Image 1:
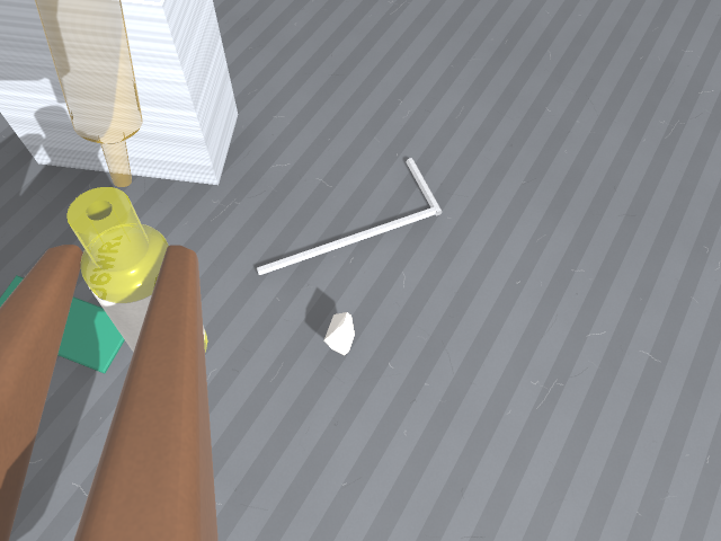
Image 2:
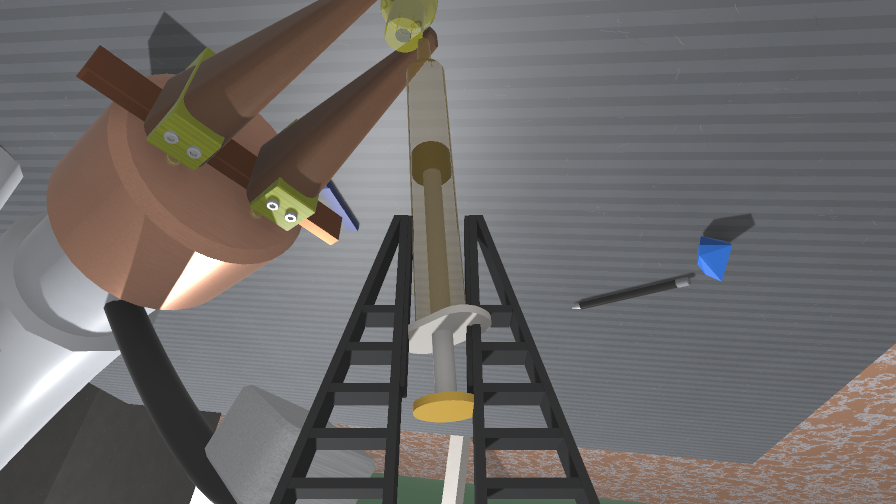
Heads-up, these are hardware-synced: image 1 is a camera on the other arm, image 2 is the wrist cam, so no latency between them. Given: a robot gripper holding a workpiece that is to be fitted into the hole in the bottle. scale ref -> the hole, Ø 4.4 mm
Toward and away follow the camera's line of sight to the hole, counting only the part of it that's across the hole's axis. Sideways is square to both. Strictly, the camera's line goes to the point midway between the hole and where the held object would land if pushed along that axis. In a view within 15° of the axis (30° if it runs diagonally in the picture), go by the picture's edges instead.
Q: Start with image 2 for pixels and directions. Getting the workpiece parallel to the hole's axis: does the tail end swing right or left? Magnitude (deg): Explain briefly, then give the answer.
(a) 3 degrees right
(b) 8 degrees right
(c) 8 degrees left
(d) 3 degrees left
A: Tip at (423, 42)
50 mm back along its center line: (432, 180)
If it were straight, that would be at (405, 169)
The difference has a component of 29.1 px right
At about 4.44 px/mm, that's 29.1 / 4.44 = 6.6 mm
Its tail end leans asin(6.6 / 50) = 8° that way, so its tip points left
Answer: c
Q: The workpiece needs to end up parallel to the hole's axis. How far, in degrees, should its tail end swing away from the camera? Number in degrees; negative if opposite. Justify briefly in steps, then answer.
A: If it were straight, the workpiece would be seen about 33° from end-on
It's seen about 36° from end-on
Its tail end leans 36 - 33 = 3° away from the camera, so its tip points towards the camera
Answer: -3
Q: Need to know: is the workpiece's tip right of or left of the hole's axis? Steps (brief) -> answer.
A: Tip at (423, 42), hole at (403, 35)
Gap along the axis ≈ 2.8 mm
Pushed straight in, it lands at (424, 36)
Its miss has a component of 20.8 px right
Scale that way ≈ 3.61 px/mm
Offset = 20.8 / 3.61 = 5.8 mm
Answer: Right
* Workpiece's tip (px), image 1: (122, 180)
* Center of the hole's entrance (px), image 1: (99, 210)
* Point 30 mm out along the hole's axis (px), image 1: (18, 63)
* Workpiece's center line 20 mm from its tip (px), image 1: (99, 84)
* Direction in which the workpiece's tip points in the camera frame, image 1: [-0.15, 0.58, 0.80]
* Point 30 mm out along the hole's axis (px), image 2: (390, 103)
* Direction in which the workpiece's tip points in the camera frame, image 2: [-0.06, -0.83, 0.55]
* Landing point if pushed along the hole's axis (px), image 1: (127, 191)
